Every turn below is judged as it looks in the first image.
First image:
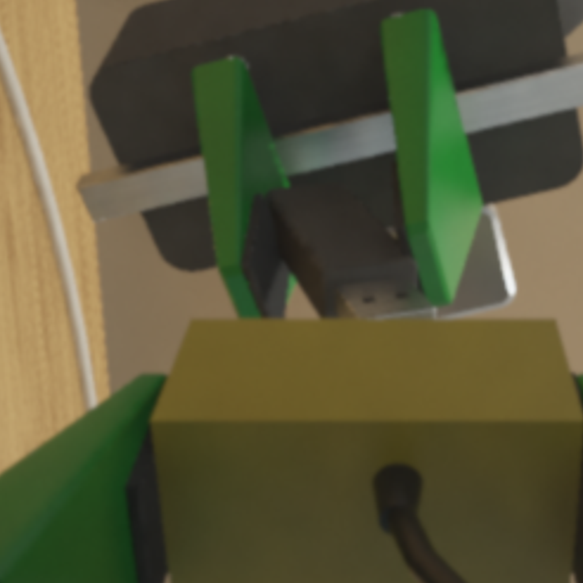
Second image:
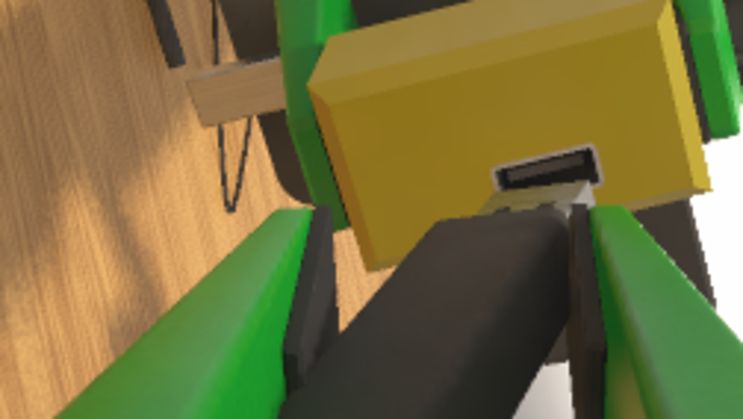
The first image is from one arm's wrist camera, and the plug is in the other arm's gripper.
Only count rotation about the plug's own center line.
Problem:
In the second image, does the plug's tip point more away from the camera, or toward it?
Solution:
Away
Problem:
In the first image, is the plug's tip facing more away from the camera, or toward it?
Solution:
Toward
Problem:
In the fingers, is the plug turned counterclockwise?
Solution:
No
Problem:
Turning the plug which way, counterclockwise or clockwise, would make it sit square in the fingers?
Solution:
Counterclockwise
